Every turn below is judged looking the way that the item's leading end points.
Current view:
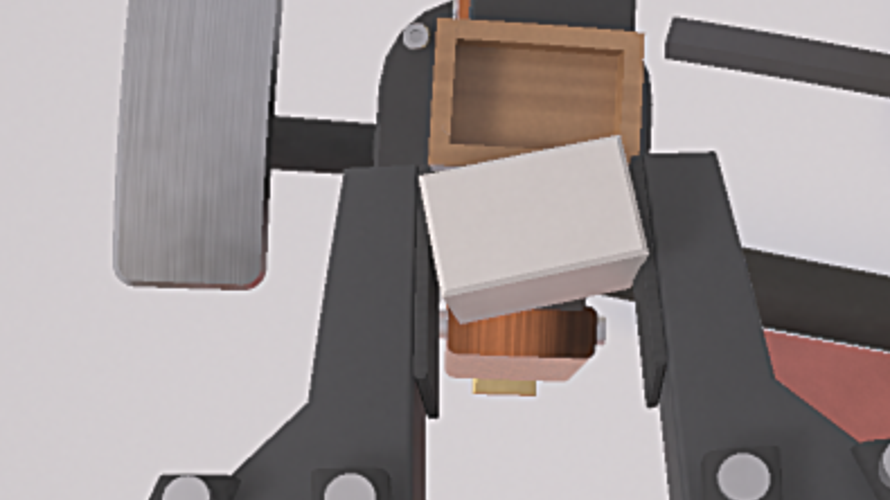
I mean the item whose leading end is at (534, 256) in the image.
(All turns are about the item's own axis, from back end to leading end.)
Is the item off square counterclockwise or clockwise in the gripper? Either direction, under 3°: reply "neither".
Counterclockwise

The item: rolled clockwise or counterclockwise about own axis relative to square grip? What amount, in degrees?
Counterclockwise, 9°
